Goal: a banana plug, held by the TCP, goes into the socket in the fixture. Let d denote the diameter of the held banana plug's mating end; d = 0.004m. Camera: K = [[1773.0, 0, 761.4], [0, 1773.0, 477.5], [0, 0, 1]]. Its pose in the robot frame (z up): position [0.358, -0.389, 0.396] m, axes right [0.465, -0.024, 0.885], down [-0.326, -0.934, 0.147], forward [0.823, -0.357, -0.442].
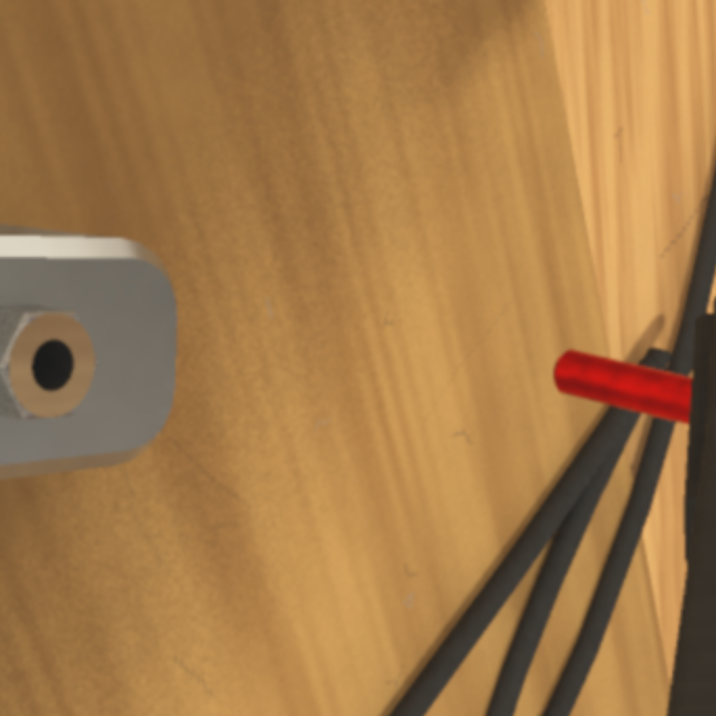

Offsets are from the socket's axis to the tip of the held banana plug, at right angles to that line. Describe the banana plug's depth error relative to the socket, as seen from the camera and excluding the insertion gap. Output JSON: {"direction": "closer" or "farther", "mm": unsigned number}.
{"direction": "farther", "mm": 19.4}
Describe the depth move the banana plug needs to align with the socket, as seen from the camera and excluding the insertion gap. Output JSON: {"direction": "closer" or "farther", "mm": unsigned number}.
{"direction": "closer", "mm": 19.4}
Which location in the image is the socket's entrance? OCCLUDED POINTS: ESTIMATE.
(52, 365)
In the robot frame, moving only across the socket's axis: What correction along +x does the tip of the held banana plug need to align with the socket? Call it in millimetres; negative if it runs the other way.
-20.4
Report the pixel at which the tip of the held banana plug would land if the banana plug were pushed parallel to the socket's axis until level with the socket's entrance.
(219, 320)
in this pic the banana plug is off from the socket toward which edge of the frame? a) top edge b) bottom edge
a
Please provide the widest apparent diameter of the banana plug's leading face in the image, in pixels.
32 px
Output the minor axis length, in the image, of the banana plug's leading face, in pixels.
15 px
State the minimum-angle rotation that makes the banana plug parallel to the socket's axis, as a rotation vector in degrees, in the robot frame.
[-7, -4, 0]
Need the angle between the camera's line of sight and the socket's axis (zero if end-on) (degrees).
42 deg
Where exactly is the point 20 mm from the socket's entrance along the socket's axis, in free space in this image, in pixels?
(222, 393)
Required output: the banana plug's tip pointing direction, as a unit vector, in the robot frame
[-0.06, 0.12, -0.99]
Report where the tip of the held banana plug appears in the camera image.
(560, 369)
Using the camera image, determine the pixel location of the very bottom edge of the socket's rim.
(49, 391)
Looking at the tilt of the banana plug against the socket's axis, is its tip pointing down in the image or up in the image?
up
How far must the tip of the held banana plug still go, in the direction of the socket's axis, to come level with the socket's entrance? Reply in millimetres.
40.2 mm
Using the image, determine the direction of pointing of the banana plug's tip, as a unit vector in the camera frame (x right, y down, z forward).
[-0.91, -0.23, 0.35]
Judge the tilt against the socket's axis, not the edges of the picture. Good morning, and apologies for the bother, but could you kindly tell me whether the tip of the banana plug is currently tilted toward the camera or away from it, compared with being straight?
Toward
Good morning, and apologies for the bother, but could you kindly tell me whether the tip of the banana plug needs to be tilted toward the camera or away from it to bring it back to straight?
Away
